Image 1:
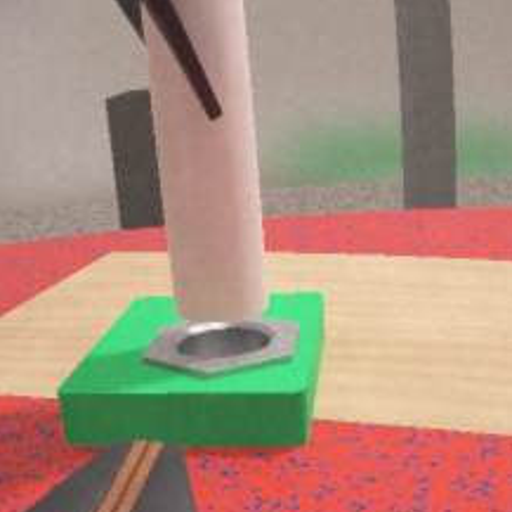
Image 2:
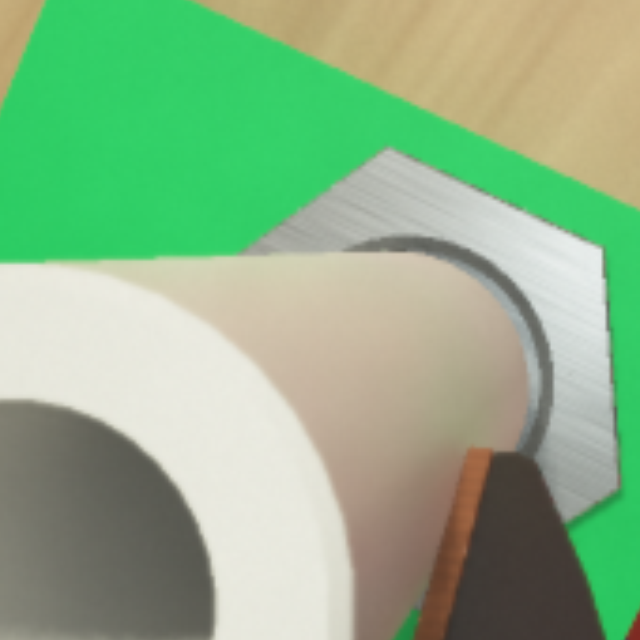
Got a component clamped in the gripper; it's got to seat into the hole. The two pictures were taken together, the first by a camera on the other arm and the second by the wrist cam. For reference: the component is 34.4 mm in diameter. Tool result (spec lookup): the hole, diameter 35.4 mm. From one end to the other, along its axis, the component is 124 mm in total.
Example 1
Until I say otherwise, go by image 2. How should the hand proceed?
It's lined up and straight, so push it straight in.
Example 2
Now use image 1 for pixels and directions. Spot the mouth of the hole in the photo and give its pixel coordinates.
x=223, y=338
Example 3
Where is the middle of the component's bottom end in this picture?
x=221, y=307
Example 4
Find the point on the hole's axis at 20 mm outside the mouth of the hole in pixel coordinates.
x=218, y=287
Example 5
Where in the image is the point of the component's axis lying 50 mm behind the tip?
x=208, y=172
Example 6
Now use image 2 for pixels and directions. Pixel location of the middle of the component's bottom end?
x=392, y=387
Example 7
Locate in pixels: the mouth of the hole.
x=406, y=383
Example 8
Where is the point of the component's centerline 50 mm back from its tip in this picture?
x=312, y=433
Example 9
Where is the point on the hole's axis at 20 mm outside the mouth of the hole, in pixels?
x=383, y=397
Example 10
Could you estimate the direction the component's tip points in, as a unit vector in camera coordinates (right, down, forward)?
[0.16, -0.10, 0.98]
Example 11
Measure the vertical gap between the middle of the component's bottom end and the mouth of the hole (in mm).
12.1 mm
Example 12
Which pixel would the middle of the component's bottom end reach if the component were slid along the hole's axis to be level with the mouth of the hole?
x=406, y=379
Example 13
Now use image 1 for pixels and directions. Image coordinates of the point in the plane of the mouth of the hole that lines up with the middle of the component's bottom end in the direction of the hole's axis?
x=224, y=338
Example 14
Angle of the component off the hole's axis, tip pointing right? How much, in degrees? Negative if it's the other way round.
0
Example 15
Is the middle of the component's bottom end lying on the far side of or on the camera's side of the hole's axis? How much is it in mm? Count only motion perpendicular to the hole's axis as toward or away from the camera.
far side, 0.1 mm
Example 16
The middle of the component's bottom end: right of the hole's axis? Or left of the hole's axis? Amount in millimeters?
right, 0.5 mm
